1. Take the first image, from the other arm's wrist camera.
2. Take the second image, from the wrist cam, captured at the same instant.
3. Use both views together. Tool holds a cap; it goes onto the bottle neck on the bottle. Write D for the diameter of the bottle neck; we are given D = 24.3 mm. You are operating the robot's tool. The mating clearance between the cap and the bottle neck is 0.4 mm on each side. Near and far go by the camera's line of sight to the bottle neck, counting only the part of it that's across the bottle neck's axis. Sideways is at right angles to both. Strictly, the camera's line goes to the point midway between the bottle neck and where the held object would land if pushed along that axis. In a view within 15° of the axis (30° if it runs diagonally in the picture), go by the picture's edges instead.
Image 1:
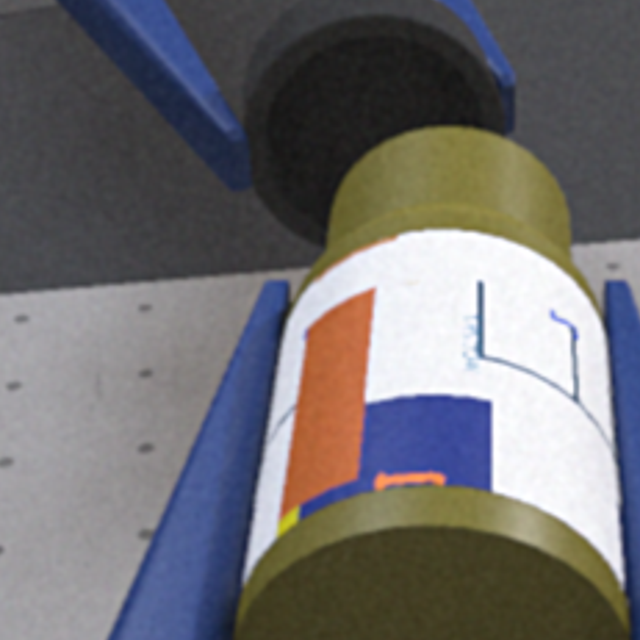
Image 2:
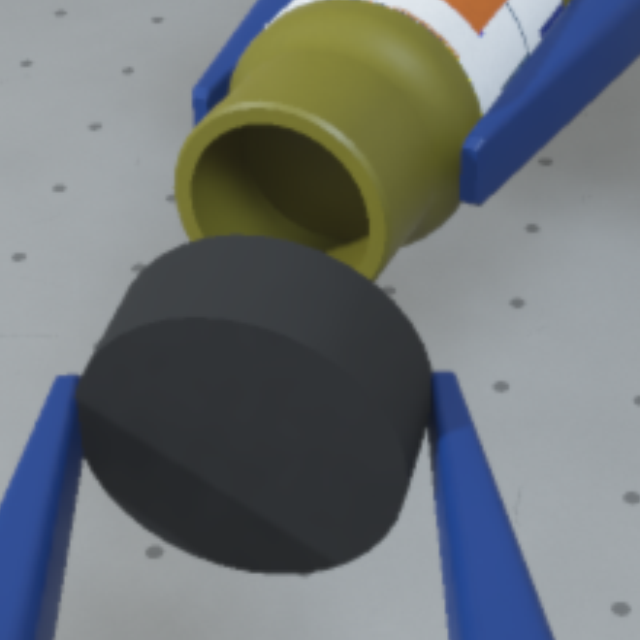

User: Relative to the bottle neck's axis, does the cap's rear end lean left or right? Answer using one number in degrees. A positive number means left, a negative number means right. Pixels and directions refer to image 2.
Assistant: -10
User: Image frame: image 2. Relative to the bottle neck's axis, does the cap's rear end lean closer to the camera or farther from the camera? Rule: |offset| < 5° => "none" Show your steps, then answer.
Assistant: If it were straight, the cap would be seen about 41° from end-on
It's seen about 44° from end-on
Its rear end leans 44 - 41 = 3° farther from the camera, so its leading end points closer to the camera
Answer: none
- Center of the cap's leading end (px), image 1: (375, 139)
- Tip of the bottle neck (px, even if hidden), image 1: (450, 227)
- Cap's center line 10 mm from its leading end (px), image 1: (369, 106)
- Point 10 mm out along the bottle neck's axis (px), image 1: (452, 175)
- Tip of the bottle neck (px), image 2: (278, 212)
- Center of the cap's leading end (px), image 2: (274, 365)
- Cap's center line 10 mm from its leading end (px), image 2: (243, 439)
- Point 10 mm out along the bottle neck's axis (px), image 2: (237, 258)
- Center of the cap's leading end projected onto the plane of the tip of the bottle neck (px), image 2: (361, 252)
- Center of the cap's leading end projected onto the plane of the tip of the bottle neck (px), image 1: (362, 249)
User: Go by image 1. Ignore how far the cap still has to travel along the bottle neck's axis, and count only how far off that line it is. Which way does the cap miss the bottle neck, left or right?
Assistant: left
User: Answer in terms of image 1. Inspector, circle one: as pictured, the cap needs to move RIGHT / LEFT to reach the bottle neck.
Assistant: Right
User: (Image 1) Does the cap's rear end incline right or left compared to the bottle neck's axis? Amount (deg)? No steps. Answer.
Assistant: 7° left
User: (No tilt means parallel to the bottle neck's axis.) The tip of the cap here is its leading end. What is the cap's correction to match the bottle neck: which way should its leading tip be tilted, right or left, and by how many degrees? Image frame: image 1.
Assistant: Left, 7 degrees
